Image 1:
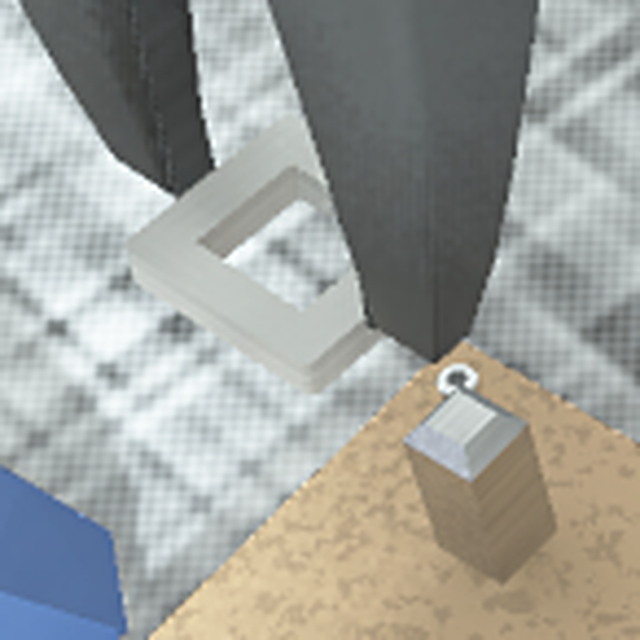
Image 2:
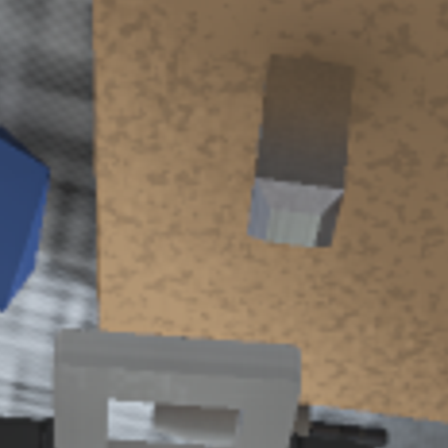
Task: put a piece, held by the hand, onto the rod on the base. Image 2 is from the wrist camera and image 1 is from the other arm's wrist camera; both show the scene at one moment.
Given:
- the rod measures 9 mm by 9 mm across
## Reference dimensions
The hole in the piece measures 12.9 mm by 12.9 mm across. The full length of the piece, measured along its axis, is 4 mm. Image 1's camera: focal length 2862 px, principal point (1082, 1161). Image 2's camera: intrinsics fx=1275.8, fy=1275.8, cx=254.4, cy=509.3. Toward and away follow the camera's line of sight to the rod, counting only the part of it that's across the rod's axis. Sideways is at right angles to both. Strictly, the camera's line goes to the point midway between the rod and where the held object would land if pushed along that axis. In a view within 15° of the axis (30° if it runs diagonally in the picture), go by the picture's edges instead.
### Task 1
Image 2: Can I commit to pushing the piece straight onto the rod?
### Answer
No. Tilt the piece's tail end 4 degrees to the left and 4 degrees away from the viewer, pivoting on its leading end. Move the piece 9.7 mm to the right and 5.1 mm toward the viewer. Then slide it straight on.
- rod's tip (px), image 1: (461, 418)
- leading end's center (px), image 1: (304, 270)
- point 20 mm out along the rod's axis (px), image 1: (417, 276)
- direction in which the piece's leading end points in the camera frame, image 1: [-0.10, 0.45, 0.89]
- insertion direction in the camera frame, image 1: [0.01, 0.43, 0.90]
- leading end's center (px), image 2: (173, 406)
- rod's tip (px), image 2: (292, 228)
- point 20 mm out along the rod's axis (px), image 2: (276, 394)
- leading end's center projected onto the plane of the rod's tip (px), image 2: (196, 248)
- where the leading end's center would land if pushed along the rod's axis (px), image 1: (354, 409)
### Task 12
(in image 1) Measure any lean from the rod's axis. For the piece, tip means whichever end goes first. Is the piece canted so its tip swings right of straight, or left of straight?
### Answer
Left
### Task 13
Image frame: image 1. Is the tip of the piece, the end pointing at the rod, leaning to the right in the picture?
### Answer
No
